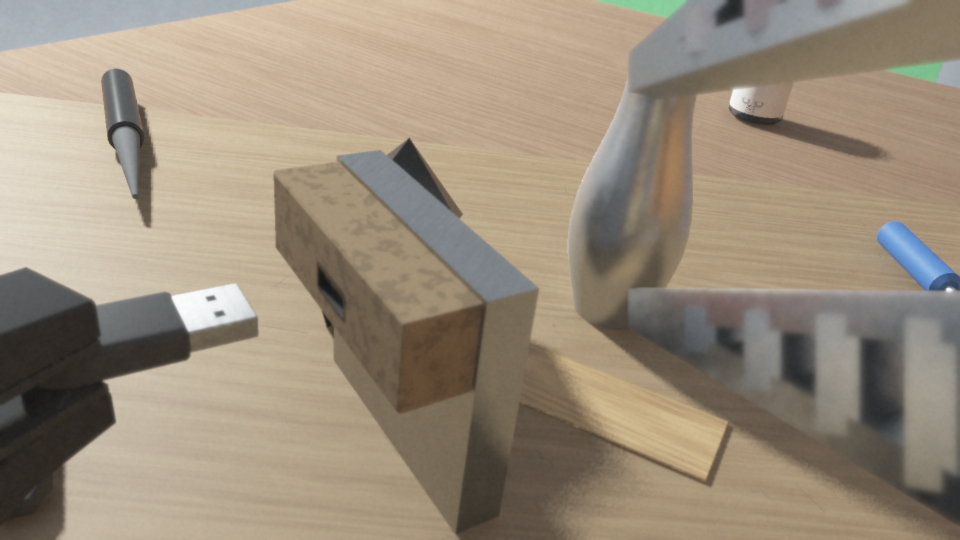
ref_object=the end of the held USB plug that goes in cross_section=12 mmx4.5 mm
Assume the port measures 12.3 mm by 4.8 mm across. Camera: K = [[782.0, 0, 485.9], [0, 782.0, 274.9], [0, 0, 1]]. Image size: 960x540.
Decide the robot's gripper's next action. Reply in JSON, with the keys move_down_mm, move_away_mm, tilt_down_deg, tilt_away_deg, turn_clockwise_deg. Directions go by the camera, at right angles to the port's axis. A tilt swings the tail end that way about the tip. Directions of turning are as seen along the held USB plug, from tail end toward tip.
{"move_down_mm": 0.0, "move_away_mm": -0.1, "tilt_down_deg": 0, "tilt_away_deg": 0, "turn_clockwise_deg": 0}

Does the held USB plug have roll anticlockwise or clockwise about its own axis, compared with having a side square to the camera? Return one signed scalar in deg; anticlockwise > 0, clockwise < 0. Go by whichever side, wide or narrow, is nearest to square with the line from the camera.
-35.3
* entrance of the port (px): (330, 291)
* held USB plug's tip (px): (247, 309)
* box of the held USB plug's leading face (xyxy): [236, 282, 259, 337]
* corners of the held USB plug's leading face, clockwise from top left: (236, 282), (258, 316), (259, 337), (238, 302)
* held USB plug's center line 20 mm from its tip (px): (130, 335)
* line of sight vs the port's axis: 70.9°
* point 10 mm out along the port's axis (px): (280, 302)
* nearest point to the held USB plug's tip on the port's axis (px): (247, 309)
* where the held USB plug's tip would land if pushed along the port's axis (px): (330, 291)
